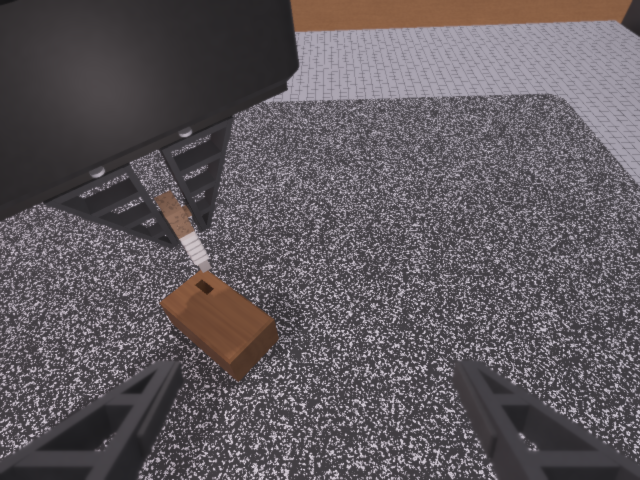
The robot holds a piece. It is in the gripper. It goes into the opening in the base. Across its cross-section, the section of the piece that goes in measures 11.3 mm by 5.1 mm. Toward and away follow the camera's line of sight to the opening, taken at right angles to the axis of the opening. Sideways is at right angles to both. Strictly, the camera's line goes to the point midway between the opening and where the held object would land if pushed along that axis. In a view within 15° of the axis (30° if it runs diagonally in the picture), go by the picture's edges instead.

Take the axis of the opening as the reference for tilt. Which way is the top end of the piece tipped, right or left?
It's tipped left.
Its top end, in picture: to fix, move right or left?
right
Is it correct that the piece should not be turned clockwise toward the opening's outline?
Yes
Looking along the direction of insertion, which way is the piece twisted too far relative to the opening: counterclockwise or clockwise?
clockwise
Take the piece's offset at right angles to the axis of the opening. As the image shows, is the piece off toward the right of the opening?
Yes
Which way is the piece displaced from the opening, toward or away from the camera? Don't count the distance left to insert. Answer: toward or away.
toward
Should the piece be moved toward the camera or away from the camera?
away from the camera
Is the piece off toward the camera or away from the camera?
toward the camera
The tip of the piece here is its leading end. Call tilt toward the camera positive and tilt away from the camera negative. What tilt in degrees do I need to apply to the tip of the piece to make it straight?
+2°
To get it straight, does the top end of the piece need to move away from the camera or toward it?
Away
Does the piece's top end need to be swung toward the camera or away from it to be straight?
The top end needs to be swung away from the camera.
